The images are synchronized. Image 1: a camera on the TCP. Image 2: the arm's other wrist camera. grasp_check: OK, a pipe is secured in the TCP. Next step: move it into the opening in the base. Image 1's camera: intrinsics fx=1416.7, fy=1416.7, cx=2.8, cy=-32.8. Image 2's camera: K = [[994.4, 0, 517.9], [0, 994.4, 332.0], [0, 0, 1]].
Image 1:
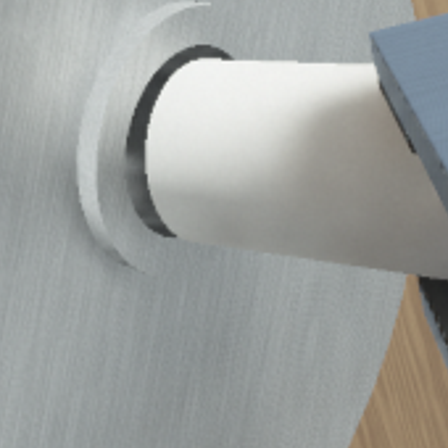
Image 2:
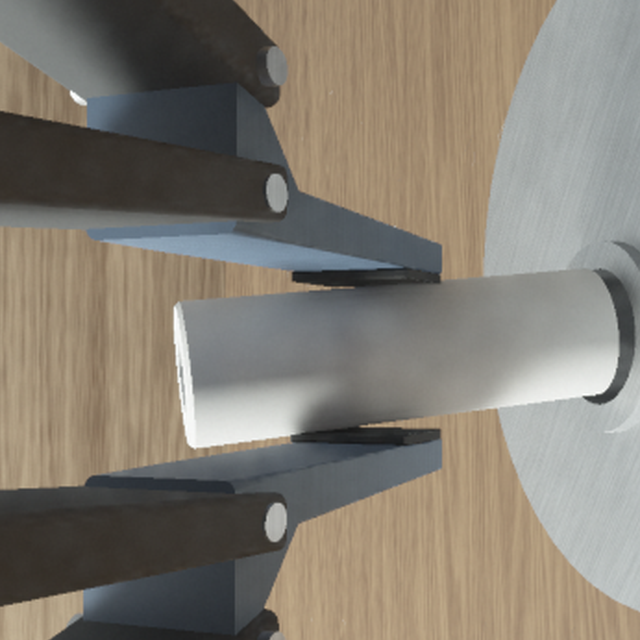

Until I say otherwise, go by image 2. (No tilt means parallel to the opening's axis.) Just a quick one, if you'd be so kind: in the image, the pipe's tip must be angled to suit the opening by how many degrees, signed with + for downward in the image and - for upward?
+6°

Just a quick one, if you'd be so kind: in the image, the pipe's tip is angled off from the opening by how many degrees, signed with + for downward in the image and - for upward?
-6°

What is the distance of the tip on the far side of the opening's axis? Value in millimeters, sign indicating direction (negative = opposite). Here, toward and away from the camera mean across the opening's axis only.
0.0

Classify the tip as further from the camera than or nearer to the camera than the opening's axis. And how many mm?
0.0 mm

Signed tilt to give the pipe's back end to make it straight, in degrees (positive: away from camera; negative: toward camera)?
-5°

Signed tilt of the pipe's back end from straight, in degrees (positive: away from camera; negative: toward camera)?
+5°
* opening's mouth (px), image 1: (191, 141)
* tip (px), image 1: (203, 150)
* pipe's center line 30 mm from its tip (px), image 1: (411, 169)
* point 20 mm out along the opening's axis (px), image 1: (318, 175)
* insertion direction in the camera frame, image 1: [-0.67, -0.12, 0.73]
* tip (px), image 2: (589, 331)
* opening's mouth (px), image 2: (597, 336)
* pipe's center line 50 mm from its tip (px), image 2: (325, 359)
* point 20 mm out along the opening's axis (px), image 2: (502, 336)
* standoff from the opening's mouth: 1.8 mm
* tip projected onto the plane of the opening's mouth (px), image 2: (597, 331)
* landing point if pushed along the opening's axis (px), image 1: (193, 147)
